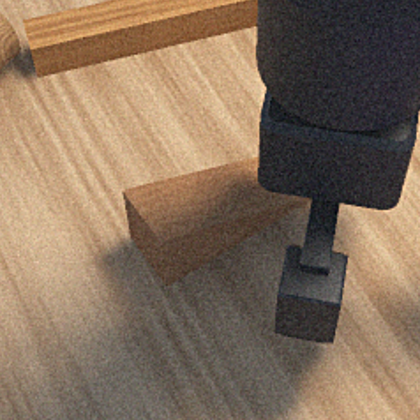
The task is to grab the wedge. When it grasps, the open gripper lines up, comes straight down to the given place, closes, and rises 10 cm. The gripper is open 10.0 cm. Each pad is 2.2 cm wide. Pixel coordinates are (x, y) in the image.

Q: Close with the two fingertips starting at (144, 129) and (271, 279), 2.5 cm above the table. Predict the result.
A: It's held firmly, and lifts cleanly.
